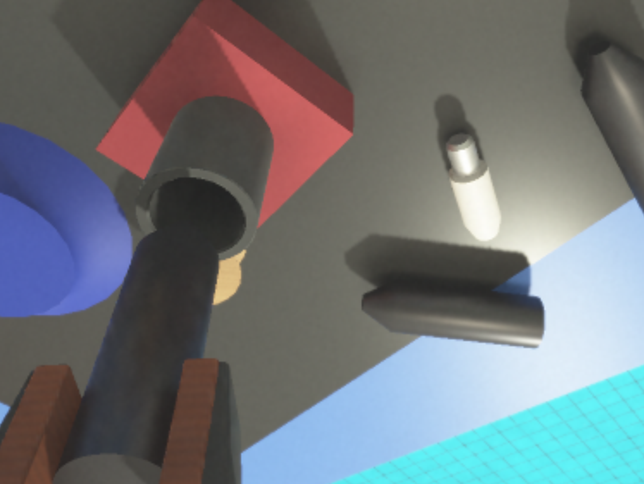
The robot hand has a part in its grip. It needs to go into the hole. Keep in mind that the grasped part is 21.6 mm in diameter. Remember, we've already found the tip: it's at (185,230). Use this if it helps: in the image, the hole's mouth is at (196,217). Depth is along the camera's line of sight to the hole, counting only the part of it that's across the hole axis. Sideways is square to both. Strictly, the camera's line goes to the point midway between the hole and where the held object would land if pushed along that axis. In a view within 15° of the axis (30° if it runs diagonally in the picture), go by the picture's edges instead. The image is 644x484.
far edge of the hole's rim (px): (184,250)
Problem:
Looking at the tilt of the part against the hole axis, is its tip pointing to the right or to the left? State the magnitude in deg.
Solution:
left, 3 degrees
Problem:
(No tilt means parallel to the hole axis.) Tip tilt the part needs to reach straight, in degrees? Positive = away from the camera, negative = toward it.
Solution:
-3°
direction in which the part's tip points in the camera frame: [-0.03, -0.54, 0.84]
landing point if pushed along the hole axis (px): (185,229)
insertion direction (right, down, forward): [0.04, -0.56, 0.83]
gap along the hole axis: 0.4 mm
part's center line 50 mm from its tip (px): (145,381)
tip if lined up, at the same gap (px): (195,218)
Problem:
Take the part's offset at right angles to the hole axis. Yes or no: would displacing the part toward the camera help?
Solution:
Yes
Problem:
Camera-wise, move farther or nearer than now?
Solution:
Nearer
